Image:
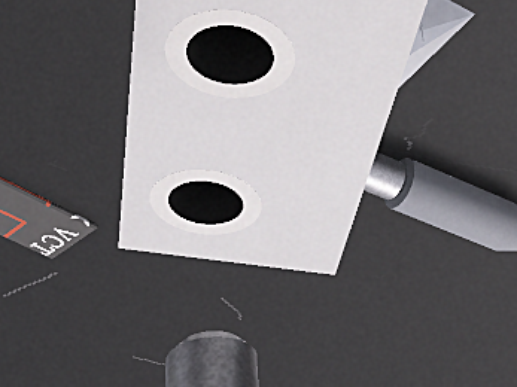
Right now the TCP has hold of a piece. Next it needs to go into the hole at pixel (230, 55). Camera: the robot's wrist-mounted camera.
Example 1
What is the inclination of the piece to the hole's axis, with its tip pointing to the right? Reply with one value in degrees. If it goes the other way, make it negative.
-8
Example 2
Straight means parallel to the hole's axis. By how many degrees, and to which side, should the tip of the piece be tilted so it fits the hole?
8° to the right
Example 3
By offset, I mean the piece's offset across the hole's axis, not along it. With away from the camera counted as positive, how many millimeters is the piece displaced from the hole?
16.0 mm
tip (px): (211, 346)
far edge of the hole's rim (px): (226, 83)
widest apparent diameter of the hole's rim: 88 px
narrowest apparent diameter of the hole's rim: 58 px
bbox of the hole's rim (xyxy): [186, 24, 274, 84]
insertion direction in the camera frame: [0.03, -0.72, 0.69]
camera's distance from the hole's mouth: 13.2 cm
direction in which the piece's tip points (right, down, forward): [-0.11, -0.72, 0.68]
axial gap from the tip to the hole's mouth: 28.6 mm
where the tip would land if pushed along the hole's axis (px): (236, 140)
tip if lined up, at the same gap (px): (201, 267)
